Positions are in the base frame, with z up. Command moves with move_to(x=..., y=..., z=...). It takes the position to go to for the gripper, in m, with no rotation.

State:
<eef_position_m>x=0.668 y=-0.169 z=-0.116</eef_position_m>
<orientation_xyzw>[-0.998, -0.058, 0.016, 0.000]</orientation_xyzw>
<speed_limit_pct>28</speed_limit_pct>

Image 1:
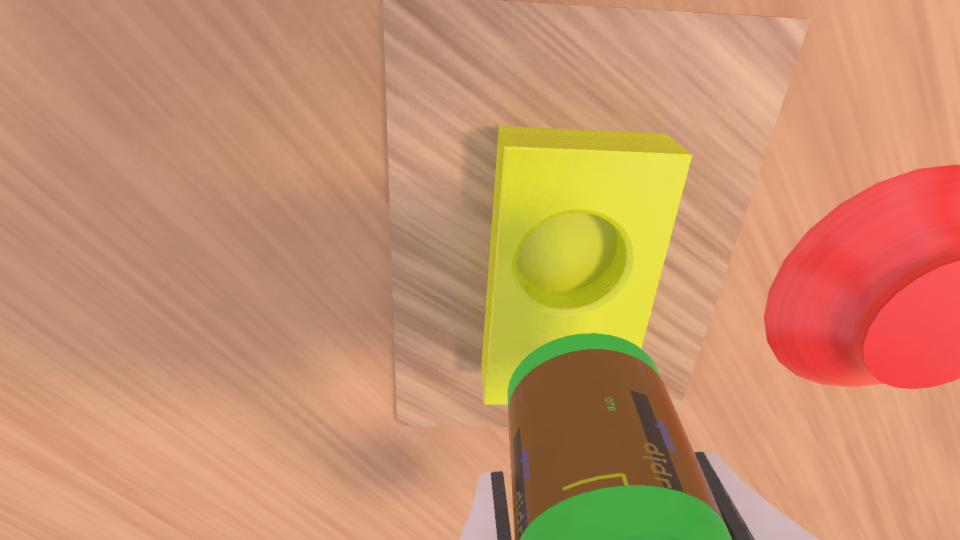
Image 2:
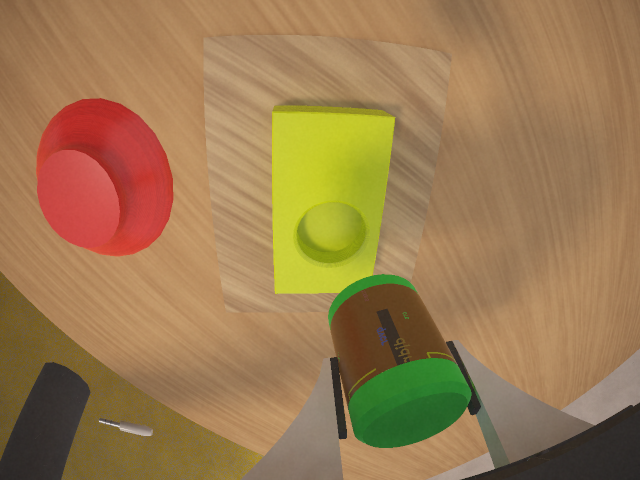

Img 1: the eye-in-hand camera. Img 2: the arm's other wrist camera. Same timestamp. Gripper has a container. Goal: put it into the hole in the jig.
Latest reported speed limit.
28%
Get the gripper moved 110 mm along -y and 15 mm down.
move_to(x=0.668, y=-0.279, z=-0.131)
